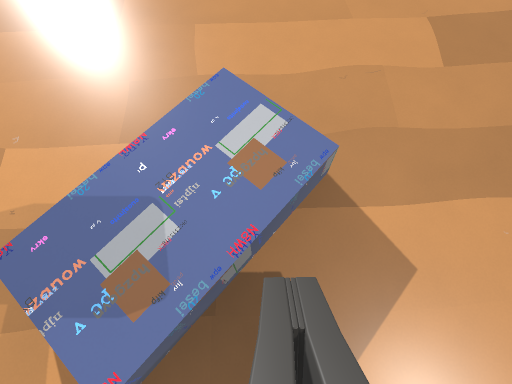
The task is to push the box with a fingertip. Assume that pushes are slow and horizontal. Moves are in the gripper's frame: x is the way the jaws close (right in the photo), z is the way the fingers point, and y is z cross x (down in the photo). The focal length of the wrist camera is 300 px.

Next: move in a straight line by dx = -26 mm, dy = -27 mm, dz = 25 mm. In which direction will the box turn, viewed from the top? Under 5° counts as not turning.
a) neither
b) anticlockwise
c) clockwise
b

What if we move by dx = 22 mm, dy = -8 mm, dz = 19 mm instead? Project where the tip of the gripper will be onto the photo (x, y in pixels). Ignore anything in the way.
[340, 253]

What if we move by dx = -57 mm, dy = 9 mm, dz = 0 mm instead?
[127, 327]

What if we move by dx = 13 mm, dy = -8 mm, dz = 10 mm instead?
[323, 266]
